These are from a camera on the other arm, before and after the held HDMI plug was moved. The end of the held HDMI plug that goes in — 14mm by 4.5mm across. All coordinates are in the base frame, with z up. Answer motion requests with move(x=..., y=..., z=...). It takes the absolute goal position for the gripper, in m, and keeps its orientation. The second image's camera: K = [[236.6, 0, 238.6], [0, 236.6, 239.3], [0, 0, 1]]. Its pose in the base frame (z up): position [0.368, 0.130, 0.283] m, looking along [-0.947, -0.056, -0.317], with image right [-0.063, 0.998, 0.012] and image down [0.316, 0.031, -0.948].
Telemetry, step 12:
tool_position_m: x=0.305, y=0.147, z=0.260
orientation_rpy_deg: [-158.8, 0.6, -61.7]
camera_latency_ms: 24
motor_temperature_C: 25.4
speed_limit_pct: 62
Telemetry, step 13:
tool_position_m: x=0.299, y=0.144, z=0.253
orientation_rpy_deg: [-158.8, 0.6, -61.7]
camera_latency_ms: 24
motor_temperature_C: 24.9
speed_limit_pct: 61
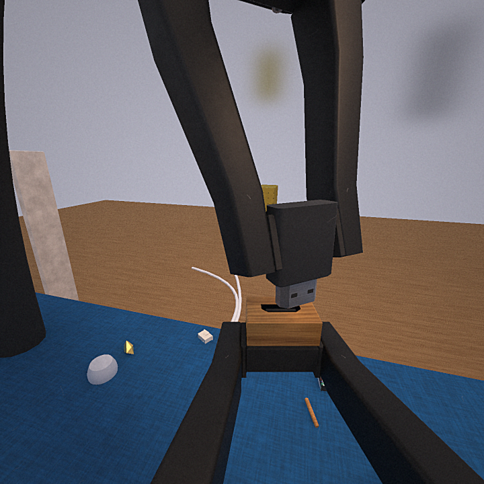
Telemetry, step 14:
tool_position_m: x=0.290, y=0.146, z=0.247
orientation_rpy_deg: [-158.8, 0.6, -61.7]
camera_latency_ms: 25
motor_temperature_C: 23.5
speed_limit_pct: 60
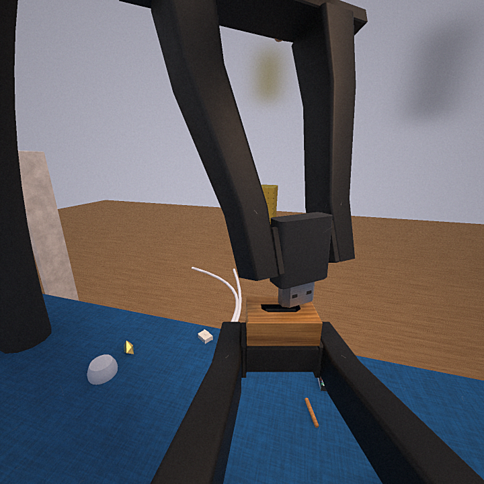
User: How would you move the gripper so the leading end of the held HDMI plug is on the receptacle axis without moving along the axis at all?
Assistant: move(x=0.290, y=0.140, z=0.247)

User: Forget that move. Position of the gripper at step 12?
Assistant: x=0.305, y=0.147, z=0.260

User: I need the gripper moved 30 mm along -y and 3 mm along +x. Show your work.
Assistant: Now at x=0.290, y=0.146, z=0.247
Move by x=0.003, y=-0.030, z=0.000
x: 0.290 + 0.003 = 0.293
y: 0.146 - 0.030 = 0.116
z: 0.247 + 0.000 = 0.247
Final answer: move(x=0.293, y=0.116, z=0.247)
